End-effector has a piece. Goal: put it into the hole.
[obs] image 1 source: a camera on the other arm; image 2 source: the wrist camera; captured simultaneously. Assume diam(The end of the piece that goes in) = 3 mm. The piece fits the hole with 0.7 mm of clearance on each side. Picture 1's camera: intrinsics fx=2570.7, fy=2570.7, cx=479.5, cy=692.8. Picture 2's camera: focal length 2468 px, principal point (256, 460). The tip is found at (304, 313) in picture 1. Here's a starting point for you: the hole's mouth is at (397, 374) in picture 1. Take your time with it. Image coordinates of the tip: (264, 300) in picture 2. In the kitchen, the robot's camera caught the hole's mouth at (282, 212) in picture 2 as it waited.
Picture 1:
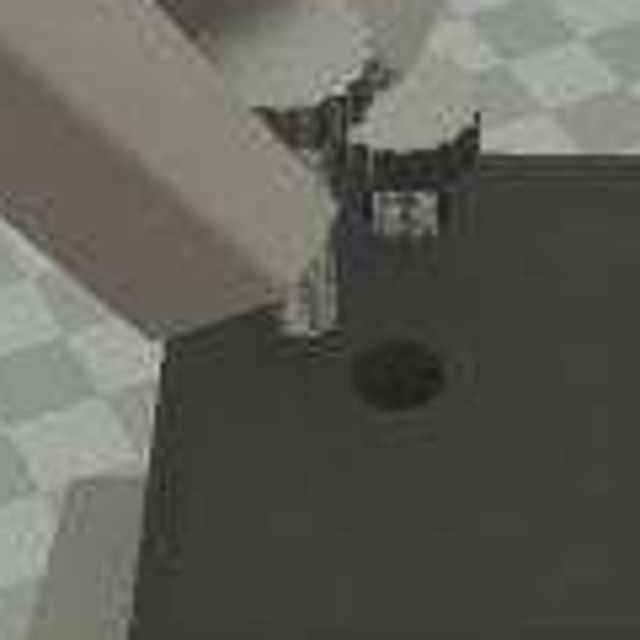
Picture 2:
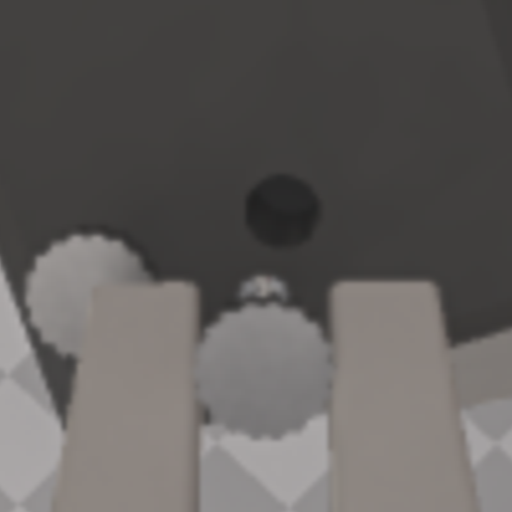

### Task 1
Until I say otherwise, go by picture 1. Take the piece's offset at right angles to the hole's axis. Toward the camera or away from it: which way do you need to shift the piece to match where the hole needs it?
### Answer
Toward

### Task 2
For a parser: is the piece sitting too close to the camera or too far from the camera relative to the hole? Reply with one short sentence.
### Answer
It is too far from the camera.

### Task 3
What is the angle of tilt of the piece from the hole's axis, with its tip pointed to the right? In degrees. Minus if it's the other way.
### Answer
0

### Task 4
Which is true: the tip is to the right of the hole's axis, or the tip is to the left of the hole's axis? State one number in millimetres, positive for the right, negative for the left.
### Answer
-4.1

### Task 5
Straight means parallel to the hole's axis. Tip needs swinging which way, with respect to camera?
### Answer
Toward the camera.

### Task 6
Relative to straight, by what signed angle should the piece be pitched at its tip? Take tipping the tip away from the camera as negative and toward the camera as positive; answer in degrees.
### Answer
+4°

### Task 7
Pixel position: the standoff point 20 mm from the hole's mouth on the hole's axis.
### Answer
(387, 21)

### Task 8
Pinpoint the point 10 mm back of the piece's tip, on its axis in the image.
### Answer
(292, 158)

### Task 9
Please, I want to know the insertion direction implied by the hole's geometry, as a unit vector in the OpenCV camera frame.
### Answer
[-0.01, 0.59, 0.81]

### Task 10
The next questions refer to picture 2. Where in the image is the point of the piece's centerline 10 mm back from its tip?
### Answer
(264, 342)

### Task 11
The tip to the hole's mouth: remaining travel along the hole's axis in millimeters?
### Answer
1.2 mm

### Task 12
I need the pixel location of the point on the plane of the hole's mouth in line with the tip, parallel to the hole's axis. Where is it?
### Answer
(265, 295)

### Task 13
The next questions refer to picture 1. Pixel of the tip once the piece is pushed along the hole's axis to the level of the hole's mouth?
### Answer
(305, 332)
